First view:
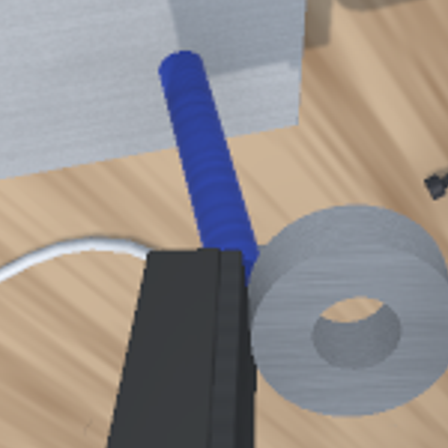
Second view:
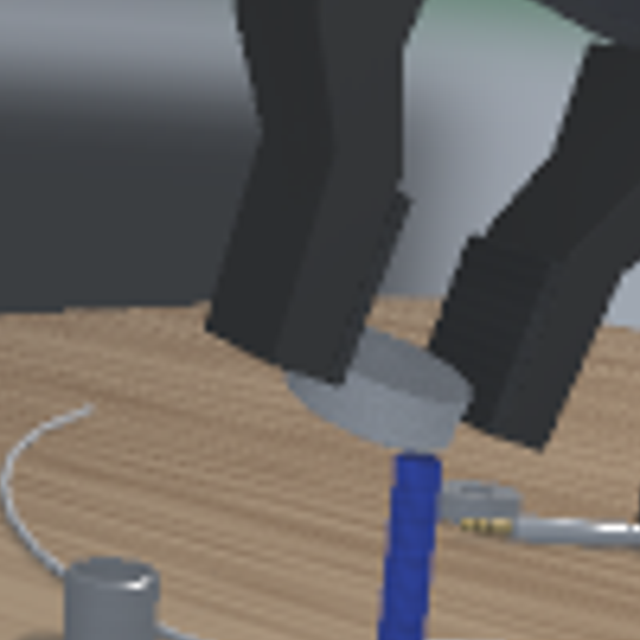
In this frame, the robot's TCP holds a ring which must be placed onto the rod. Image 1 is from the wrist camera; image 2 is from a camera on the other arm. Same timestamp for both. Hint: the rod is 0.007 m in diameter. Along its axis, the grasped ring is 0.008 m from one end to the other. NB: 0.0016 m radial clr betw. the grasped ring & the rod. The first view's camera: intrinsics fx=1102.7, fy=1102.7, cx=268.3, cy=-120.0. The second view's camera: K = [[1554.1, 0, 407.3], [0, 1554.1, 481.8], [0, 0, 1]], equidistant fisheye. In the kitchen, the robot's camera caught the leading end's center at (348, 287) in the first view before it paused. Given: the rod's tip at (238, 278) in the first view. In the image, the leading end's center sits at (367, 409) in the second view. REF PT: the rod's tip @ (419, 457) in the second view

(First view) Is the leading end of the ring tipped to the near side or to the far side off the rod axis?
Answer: far side

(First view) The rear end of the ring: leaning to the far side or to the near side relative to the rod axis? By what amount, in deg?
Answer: near side, 18°

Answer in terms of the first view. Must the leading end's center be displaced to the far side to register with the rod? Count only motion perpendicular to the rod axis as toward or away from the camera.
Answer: yes

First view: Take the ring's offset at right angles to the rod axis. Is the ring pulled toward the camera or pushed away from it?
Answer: pulled

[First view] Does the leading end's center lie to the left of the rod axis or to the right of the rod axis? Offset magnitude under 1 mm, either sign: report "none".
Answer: right

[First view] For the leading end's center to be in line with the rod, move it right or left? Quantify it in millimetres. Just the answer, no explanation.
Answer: left, 12.5 mm

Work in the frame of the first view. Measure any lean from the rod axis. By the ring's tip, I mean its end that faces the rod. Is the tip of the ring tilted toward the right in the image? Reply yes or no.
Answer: yes

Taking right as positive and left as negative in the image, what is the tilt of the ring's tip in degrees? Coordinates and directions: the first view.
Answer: 7°
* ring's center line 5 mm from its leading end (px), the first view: (353, 317)
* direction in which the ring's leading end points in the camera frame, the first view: [-0.07, -0.34, 0.94]
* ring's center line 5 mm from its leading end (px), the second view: (381, 377)
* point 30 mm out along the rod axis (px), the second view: (440, 248)
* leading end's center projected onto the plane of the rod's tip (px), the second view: (361, 466)
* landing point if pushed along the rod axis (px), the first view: (328, 234)
